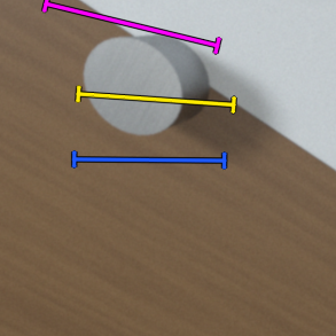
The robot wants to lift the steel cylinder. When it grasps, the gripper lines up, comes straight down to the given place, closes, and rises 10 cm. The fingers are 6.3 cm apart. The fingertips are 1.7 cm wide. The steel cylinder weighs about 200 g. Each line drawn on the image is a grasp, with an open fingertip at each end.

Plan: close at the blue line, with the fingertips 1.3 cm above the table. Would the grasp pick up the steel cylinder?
No
